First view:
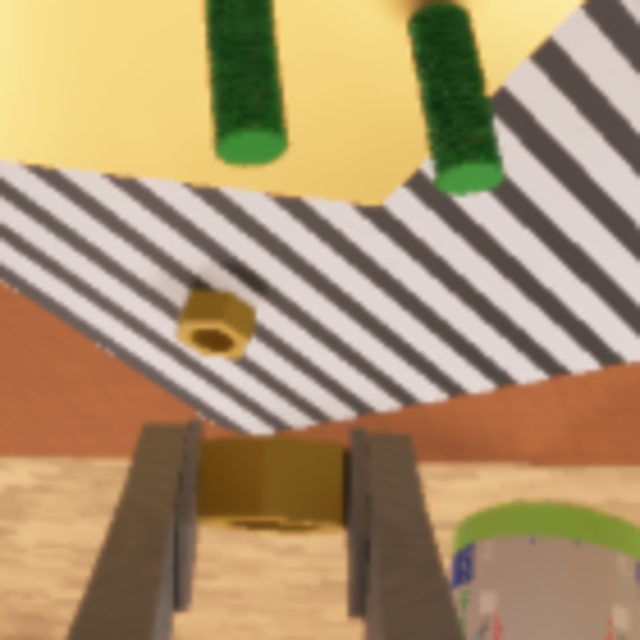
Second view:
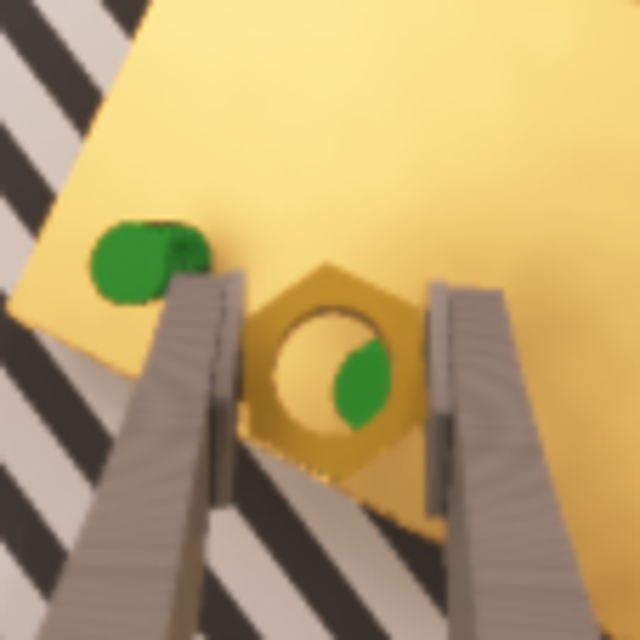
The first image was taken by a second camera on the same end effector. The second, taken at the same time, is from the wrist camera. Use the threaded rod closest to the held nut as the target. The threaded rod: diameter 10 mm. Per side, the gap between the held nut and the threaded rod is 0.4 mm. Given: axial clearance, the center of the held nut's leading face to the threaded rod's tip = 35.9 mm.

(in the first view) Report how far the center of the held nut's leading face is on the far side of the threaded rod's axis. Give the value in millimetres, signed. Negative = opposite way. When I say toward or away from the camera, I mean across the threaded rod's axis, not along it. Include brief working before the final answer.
Leading end at (276, 446), threaded rod at (251, 150)
Gap along the axis ≈ 35.9 mm
Pushed straight on, it lands at (251, 168)
Its miss has a component of 18.0 px further from the camera
Scale that way ≈ 3.81 px/mm
Offset = 18.0 / 3.81 = 4.7 mm
Answer: 4.7
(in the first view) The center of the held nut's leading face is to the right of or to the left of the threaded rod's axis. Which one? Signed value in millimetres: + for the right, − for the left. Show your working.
Leading end at (276, 446), threaded rod at (251, 150)
Gap along the axis ≈ 35.9 mm
Pushed straight on, it lands at (251, 168)
Its miss has a component of 1.9 px to the left
Scale that way ≈ 7.79 px/mm
Offset = 1.9 / 7.79 = 0.2 mm
Answer: -0.2
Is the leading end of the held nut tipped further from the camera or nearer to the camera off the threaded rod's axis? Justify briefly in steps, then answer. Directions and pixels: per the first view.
If it were straight, the held nut would be seen about 73° from end-on
It's seen about 82° from end-on
Its back end leans 82 - 73 = 9° further from the camera, so its leading end points nearer to the camera
Answer: nearer
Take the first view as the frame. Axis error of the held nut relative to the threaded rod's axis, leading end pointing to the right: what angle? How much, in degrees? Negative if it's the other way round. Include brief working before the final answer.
Leading end at (276, 446)
10 mm back along its center line: (272, 541)
If it were straight, that would be at (284, 538)
The difference has a component of 12.4 px to the left
At about 9.11 px/mm, that's 12.4 / 9.11 = 1.4 mm
Its back end leans asin(1.4 / 10) = 8° that way, so its leading end points to the right
Answer: 8
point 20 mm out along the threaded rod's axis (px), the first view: (265, 298)
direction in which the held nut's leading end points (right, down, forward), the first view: [0.04, -0.89, 0.45]
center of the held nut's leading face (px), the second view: (333, 375)
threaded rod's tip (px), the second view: (373, 391)
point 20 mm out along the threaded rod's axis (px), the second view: (351, 410)
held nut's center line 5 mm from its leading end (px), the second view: (333, 371)
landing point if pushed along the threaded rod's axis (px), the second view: (375, 347)
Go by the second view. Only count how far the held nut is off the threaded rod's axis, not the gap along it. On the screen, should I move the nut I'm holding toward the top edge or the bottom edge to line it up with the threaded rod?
bottom
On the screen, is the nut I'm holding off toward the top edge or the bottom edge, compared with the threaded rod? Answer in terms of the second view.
top
